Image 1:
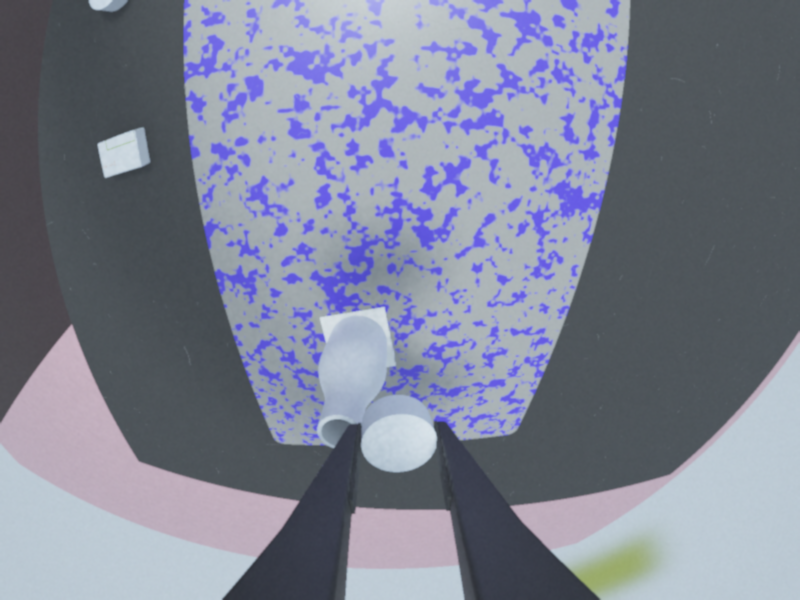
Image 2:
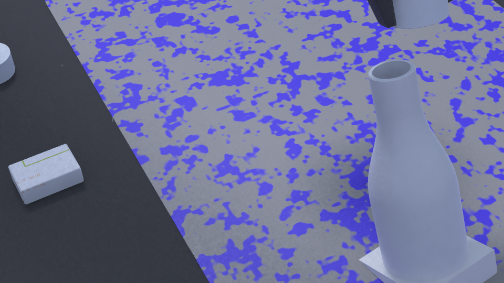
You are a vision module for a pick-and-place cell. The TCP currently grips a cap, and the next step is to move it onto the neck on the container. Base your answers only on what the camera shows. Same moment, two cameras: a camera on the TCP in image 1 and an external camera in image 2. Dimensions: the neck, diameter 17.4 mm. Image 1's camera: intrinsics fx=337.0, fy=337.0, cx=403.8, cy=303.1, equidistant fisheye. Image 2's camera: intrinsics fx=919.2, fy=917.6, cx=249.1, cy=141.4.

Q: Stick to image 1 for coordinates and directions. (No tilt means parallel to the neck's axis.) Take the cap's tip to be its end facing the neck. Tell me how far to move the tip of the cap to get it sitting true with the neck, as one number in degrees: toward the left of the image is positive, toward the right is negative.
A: -3°

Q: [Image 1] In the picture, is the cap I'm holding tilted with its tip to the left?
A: Yes

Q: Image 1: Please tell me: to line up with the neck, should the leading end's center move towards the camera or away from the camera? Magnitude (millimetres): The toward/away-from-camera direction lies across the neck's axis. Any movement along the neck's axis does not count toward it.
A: 14.8 mm away
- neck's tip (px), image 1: (339, 433)
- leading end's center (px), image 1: (396, 423)
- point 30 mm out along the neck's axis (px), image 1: (328, 492)
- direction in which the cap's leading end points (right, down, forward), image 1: [-0.10, -0.25, 0.96]
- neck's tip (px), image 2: (391, 69)
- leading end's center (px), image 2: (418, 18)
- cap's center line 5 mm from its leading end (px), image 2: (416, 5)
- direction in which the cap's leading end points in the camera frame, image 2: [0.20, 0.89, 0.41]
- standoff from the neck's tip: 9.1 mm
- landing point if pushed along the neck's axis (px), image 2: (421, 40)
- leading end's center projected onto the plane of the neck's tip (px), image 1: (395, 408)
